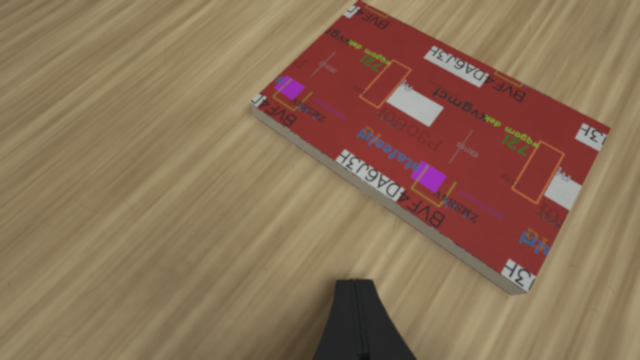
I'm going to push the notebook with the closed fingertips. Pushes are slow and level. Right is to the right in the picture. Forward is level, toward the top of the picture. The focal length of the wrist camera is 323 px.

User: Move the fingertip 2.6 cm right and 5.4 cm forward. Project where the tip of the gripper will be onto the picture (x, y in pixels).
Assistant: (402, 167)

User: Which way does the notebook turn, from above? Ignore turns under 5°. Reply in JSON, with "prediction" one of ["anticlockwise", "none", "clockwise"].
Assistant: {"prediction": "none"}

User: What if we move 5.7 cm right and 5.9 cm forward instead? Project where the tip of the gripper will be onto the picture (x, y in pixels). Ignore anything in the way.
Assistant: (464, 158)

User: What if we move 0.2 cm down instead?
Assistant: (353, 284)
